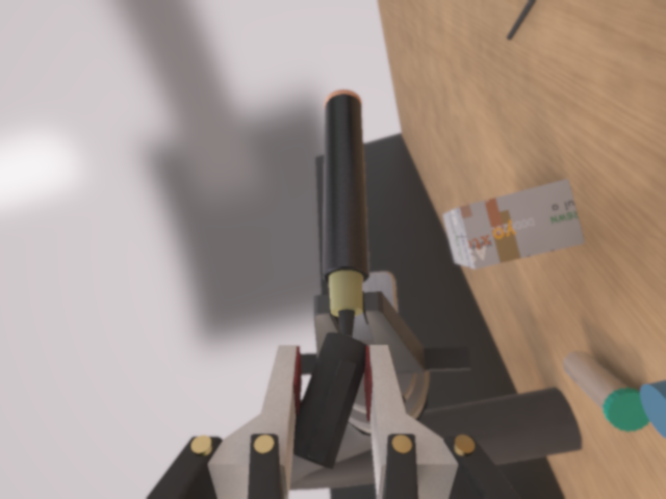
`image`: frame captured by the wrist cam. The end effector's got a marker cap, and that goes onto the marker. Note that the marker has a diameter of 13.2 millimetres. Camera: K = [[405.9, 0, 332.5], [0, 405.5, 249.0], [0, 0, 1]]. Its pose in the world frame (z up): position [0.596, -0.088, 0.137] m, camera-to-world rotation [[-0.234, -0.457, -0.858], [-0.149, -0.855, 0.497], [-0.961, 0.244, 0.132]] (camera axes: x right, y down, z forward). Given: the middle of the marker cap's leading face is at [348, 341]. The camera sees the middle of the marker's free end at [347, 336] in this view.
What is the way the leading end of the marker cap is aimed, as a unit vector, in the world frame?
[-0.01, 0.87, -0.49]

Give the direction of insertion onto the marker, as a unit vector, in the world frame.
[0.00, 0.99, -0.15]

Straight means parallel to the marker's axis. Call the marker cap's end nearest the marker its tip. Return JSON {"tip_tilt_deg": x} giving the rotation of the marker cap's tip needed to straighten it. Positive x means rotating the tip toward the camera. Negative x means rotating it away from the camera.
{"tip_tilt_deg": -3}

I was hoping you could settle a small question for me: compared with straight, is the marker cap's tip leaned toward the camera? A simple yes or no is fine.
Yes

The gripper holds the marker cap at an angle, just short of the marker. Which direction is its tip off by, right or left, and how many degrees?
Right, 20 degrees

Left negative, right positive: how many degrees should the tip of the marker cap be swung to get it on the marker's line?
-20°

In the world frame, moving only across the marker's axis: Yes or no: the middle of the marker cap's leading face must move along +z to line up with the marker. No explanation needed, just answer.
Yes

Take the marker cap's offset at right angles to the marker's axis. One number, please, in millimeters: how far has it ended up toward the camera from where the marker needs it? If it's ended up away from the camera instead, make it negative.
+11 mm

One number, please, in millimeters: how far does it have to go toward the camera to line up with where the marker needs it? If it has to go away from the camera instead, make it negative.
-11 mm

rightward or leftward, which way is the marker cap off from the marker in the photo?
rightward

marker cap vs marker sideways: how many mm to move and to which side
1 mm, left
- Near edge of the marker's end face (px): [347, 334]
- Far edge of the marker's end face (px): [347, 338]
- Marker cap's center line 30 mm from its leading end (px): [316, 433]
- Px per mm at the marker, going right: 2.7
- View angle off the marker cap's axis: 79 deg
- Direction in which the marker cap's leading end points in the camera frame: [0.34, -0.86, 0.38]
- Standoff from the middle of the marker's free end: 5 mm
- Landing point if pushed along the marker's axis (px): [348, 327]
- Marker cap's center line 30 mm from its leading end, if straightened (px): [350, 440]
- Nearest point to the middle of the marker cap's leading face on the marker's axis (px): [347, 349]
